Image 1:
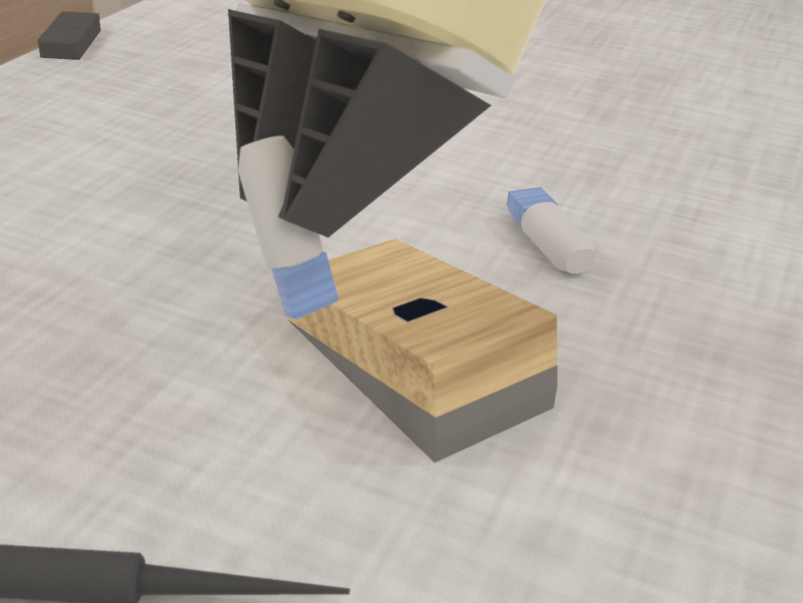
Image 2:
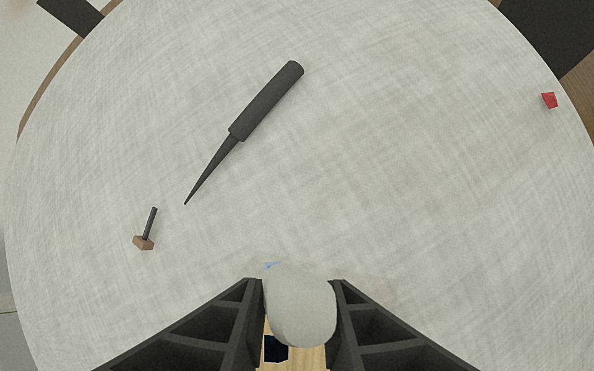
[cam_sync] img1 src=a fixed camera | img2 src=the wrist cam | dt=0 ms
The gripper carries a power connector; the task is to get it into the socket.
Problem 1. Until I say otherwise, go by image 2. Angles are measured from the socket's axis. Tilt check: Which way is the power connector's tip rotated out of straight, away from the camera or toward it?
The tip is rotated 6.2° away from the camera.

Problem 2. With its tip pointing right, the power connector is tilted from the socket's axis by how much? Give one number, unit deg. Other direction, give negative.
-10.0

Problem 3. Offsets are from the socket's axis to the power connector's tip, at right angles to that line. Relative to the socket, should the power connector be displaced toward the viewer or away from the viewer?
Away from the viewer

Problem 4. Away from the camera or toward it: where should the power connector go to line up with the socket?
Away from it
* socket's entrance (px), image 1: [417, 308]
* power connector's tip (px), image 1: [308, 307]
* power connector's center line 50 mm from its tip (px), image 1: [264, 148]
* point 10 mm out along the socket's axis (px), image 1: [415, 280]
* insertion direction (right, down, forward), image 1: [0.06, 0.90, 0.42]
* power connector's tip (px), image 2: [278, 281]
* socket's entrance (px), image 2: [276, 349]
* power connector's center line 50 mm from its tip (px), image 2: [307, 317]
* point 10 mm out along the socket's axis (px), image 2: [274, 359]
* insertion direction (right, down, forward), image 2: [-0.01, 0.14, 0.99]
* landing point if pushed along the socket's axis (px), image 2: [280, 274]
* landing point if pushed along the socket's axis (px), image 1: [312, 345]

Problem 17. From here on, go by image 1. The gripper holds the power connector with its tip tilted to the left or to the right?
The tip is tilted to the right.

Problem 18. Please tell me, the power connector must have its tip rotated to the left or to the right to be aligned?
To the left.

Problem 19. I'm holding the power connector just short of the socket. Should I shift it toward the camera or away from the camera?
I should shift it away from the camera.

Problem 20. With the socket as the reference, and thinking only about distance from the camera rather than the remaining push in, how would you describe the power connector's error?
Closer to the camera than the target

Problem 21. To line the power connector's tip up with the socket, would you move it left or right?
right

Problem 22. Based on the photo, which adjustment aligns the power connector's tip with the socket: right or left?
right
